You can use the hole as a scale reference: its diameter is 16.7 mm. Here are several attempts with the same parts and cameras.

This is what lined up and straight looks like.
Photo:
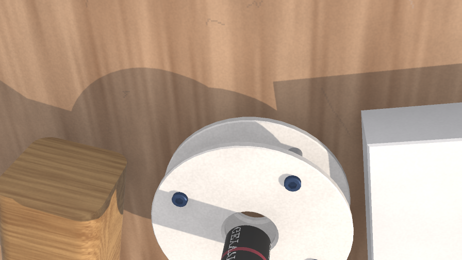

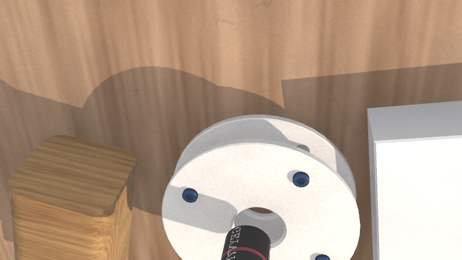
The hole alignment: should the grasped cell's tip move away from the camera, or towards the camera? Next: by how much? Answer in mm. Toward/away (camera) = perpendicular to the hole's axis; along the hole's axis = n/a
away, 0.7 mm

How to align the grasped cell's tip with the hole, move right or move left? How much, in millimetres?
right, 2.5 mm

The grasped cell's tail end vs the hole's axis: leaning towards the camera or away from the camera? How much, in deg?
0.0 degrees

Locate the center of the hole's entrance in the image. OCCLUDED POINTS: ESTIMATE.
(258, 229)

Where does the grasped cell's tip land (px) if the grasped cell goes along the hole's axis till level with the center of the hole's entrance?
(250, 226)

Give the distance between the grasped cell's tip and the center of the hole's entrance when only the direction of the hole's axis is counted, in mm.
7.3 mm

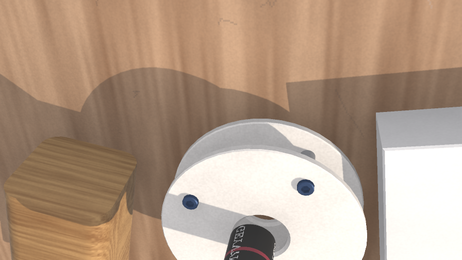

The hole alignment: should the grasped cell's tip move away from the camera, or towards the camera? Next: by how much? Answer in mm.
away, 0.2 mm

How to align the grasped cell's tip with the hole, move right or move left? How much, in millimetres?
right, 2.3 mm

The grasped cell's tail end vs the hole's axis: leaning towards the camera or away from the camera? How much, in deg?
away, 1.4 degrees

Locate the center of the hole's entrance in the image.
(260, 237)

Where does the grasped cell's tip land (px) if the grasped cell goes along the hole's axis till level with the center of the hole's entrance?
(253, 235)

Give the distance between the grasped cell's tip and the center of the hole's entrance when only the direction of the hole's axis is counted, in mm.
2.2 mm

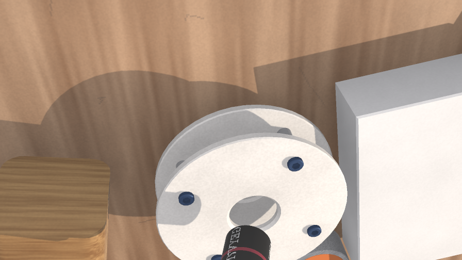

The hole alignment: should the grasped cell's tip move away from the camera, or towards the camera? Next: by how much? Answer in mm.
away, 2.2 mm

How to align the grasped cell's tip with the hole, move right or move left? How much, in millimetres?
right, 3.7 mm

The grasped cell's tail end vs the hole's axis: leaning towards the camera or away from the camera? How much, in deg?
towards, 9.5 degrees

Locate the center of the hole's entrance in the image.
(254, 215)

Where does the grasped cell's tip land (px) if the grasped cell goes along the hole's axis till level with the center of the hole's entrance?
(242, 213)

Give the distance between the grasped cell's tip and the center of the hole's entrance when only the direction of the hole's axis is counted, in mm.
12.0 mm

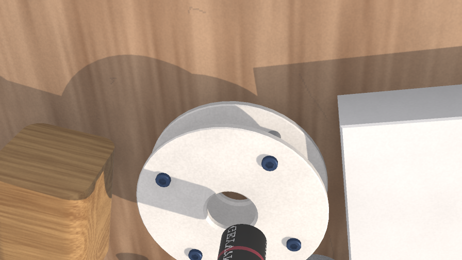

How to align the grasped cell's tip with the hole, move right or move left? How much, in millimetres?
left, 6.0 mm

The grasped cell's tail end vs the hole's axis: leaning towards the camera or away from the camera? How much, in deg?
away, 0.4 degrees

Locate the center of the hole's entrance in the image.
(230, 213)

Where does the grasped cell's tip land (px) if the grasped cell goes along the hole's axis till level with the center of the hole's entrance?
(248, 216)

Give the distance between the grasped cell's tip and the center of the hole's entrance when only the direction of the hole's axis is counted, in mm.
11.3 mm

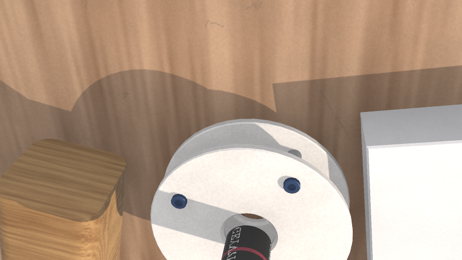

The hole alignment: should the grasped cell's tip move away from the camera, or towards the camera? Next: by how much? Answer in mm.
away, 0.5 mm

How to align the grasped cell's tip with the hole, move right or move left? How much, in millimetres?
left, 0.3 mm

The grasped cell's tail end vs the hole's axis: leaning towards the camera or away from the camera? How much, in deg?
0.0 degrees

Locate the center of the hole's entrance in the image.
(248, 235)

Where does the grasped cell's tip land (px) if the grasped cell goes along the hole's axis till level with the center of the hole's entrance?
(249, 234)

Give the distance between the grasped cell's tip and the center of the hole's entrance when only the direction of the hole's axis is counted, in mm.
3.4 mm

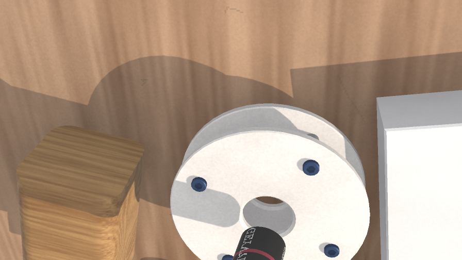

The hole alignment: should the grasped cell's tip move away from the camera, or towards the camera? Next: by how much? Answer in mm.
towards, 1.8 mm

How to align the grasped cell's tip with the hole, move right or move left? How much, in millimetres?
right, 0.2 mm

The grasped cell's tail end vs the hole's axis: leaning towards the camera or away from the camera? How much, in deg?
away, 2.2 degrees

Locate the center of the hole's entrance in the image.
(267, 218)

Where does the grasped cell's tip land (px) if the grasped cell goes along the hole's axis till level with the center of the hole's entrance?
(265, 222)

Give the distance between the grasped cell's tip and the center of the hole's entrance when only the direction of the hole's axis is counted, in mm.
9.6 mm

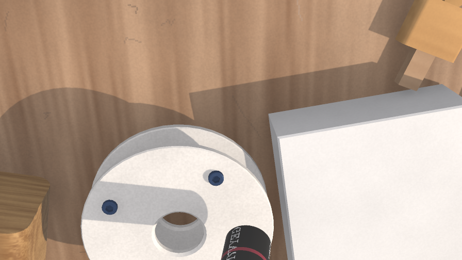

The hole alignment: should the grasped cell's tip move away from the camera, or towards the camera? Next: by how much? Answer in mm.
away, 4.2 mm

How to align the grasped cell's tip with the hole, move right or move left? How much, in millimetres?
left, 22.2 mm

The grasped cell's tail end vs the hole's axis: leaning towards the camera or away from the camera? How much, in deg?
away, 6.9 degrees

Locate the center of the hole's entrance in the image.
(179, 234)

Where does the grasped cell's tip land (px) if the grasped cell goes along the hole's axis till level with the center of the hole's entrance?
(244, 219)

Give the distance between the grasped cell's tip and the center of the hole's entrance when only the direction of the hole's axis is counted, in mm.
12.2 mm
